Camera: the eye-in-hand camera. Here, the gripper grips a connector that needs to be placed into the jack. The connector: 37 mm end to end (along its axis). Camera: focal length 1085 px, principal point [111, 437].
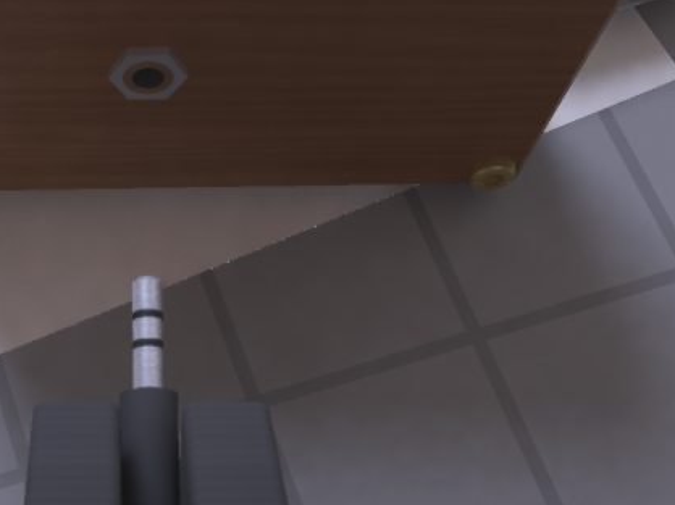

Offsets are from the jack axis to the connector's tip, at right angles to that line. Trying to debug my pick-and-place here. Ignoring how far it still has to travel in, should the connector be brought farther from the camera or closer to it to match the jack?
Farther
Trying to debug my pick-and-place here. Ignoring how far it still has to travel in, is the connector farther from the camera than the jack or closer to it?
Closer
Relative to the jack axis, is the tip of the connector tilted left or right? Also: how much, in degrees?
0°
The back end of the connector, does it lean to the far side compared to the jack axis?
yes
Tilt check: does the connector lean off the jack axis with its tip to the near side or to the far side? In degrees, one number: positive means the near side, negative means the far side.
7
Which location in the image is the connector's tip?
[147, 279]
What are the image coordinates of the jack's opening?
[148, 78]
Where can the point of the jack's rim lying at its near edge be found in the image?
[148, 67]
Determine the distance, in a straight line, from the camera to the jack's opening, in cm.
15.0 cm
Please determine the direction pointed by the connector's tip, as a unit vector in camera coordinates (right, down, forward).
[0.00, -0.98, 0.20]
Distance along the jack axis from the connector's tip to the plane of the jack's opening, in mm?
31.4 mm
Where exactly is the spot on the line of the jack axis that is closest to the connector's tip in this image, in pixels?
[150, 295]
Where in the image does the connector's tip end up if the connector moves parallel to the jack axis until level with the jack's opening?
[144, 56]
